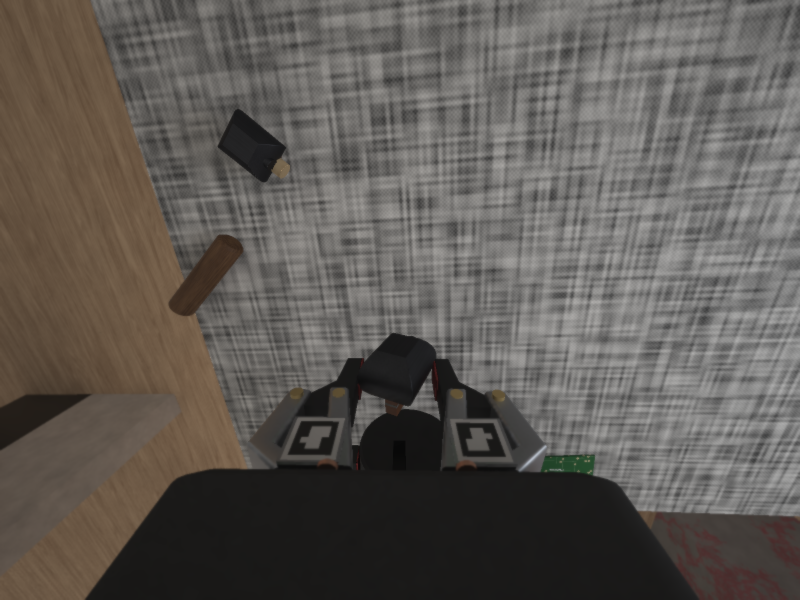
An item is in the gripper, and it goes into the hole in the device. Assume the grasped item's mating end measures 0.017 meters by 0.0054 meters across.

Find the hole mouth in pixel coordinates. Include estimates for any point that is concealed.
(399, 456)

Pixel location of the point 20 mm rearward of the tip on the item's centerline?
(399, 365)

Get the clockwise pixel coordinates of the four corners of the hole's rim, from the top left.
(393, 440), (405, 440), (406, 473), (392, 473)

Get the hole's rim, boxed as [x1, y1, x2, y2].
[392, 440, 406, 473]

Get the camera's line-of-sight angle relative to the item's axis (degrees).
47

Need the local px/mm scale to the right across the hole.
2.1

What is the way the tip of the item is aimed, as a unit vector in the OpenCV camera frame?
[0.01, 0.92, 0.40]

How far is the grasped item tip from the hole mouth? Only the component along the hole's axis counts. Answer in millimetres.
28.3 mm

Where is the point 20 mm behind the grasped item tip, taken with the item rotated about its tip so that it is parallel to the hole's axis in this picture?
(399, 365)

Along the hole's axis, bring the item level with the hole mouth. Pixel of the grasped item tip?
(398, 447)

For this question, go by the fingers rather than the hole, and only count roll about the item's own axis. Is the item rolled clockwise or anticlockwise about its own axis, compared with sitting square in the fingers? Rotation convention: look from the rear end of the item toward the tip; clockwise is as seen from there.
Clockwise

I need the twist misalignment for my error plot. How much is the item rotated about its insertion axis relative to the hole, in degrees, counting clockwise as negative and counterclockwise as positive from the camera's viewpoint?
-24°

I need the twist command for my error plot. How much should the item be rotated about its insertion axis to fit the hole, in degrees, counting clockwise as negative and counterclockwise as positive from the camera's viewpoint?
24°

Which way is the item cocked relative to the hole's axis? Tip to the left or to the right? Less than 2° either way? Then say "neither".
neither

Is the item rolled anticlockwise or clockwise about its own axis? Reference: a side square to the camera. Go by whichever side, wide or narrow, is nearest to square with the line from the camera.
Clockwise

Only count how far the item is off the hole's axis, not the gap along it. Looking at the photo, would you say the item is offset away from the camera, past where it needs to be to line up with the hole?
Yes
